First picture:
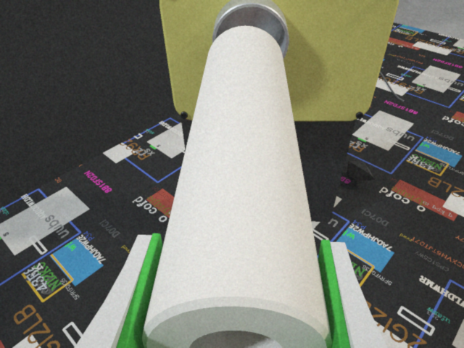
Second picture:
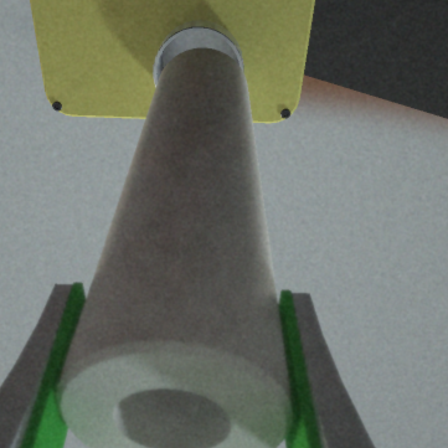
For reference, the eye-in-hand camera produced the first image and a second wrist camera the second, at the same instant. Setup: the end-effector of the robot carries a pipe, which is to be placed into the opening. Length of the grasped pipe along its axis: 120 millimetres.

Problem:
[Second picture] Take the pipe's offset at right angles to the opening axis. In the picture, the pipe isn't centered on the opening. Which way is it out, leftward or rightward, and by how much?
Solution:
Rightward, 2.6 mm

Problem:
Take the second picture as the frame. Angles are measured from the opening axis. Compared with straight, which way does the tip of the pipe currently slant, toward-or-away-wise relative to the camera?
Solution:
Toward the camera

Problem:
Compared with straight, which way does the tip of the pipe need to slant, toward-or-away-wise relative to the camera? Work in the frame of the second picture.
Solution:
Away from the camera

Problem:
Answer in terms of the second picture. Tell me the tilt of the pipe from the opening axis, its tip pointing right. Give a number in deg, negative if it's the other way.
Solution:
-1

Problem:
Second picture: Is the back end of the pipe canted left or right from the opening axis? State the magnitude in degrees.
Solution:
1° right
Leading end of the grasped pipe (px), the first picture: (245, 64)
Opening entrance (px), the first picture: (250, 43)
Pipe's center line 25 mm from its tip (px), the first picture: (244, 92)
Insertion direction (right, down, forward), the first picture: [0.02, -0.67, 0.74]
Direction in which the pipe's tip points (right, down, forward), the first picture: [0.03, -0.64, 0.77]
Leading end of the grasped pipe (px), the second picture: (202, 94)
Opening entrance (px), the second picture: (198, 74)
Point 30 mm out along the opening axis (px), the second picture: (193, 100)
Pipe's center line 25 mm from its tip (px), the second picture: (199, 124)
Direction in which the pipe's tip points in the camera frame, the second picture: [0.08, -0.58, 0.81]
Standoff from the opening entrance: 22.5 mm
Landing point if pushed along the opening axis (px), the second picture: (204, 75)
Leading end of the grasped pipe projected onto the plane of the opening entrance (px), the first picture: (245, 43)

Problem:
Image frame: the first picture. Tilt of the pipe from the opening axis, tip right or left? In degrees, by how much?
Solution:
1° right

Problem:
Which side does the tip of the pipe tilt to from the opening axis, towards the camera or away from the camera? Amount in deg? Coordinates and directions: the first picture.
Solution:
2° away

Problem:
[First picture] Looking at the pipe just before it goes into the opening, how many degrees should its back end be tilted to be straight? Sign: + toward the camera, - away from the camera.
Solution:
-2°

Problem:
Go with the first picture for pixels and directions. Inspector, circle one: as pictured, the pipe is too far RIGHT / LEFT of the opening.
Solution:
Left

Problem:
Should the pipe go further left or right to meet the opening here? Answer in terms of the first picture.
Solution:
right
